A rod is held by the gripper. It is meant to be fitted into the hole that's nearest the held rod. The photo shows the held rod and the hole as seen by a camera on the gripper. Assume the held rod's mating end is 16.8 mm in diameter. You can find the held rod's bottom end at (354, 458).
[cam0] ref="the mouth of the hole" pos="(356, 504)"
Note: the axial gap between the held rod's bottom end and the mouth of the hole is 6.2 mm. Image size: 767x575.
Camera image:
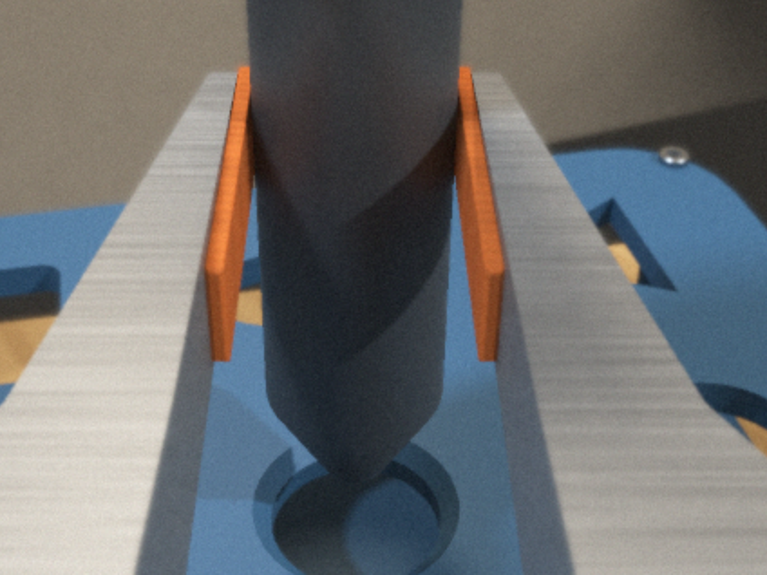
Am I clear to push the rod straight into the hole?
Yes. It's lined up and straight, so push it straight in.
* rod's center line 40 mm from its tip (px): (354, 110)
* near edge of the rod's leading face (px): (354, 483)
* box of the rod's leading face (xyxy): [322, 435, 385, 483]
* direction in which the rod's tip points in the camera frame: [0.00, 0.85, 0.53]
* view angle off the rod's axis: 44°
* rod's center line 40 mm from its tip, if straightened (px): (354, 109)
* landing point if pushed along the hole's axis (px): (354, 502)
